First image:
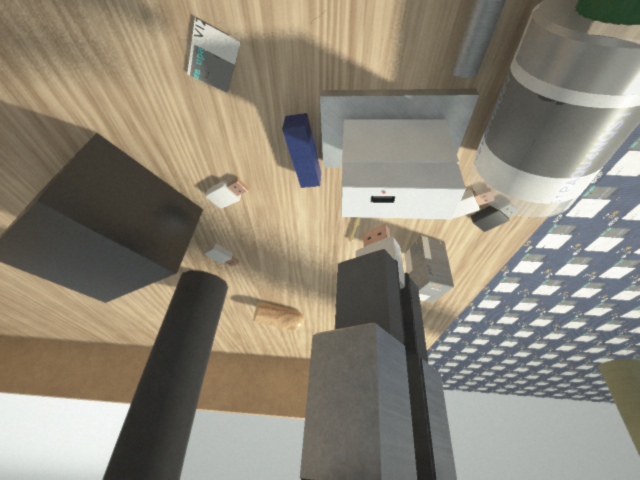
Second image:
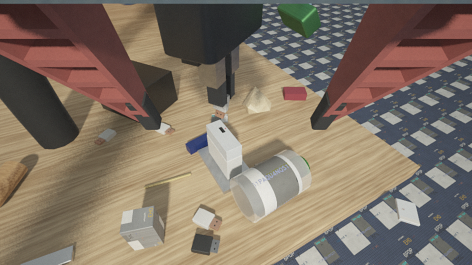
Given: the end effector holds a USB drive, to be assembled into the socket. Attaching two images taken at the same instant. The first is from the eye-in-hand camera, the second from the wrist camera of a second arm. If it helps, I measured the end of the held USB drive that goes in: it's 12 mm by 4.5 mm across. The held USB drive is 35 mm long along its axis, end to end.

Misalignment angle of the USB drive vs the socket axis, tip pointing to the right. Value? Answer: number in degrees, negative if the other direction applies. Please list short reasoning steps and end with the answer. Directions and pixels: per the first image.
Tip at [375, 231]
10 mm back along its center line: [377, 245]
If it were straight, that would be at [376, 248]
The difference has a component of 0.6 px to the right
At about 2.2 px/mm, that's 0.6 / 2.2 = 0.3 mm
Its tail end leans asin(0.3 / 10) = 2° that way, so its tip points to the left
=> -2

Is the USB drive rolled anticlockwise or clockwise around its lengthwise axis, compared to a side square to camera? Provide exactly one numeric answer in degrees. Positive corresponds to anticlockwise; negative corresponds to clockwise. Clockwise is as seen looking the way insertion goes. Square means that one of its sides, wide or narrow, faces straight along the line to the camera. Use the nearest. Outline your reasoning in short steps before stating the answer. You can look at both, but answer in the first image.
Across its tip, its midline runs from [364, 235] to [387, 226]
Square to the camera, that would run from [363, 232] to [388, 230]
So it's rolled about 24° anticlockwise
=> 24

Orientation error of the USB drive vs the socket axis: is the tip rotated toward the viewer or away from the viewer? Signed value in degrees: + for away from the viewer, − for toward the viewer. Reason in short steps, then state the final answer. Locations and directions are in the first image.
Tip at [375, 231]
10 mm back along its center line: [377, 245]
If it were straight, that would be at [376, 248]
The difference has a component of 2.2 px toward the viewer
At about 1.27 px/mm, that's 2.2 / 1.27 = 1.7 mm
Its tail end leans asin(1.7 / 10) = 10° that way, so its tip points away from the viewer
=> 10

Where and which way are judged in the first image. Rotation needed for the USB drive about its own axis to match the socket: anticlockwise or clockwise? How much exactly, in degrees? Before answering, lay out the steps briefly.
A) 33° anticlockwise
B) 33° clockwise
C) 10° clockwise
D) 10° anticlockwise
Across its tip, its midline runs from [364, 235] to [387, 226]
Matched to the socket, that would run from [363, 230] to [388, 231]
So it's rolled about 33° anticlockwise
=> B
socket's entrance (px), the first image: [382, 199]
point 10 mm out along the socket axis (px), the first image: [383, 213]
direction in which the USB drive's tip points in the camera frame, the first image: [0.08, -0.68, 0.73]
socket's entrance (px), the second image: [222, 129]
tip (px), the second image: [219, 116]
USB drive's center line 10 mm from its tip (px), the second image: [220, 110]
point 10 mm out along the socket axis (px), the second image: [221, 124]
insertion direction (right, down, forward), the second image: [0.01, 0.72, 0.69]
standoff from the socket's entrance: 21.2 mm
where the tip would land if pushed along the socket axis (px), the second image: [220, 128]
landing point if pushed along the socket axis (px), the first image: [374, 199]

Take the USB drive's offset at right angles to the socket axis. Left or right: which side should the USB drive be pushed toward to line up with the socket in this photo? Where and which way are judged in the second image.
right

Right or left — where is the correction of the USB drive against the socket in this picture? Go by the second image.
Right

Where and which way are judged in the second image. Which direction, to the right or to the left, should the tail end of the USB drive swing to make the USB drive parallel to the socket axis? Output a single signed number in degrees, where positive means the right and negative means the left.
-9

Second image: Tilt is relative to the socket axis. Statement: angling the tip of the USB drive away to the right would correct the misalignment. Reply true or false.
true
